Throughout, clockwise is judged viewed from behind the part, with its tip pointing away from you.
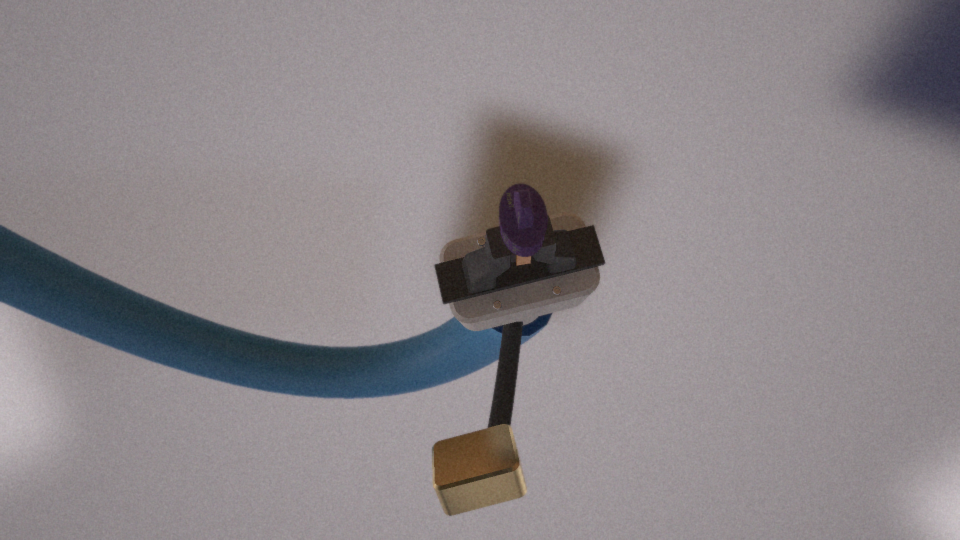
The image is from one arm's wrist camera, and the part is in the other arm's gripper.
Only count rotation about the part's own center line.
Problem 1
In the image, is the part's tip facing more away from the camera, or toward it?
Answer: Toward

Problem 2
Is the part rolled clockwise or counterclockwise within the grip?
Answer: Counterclockwise
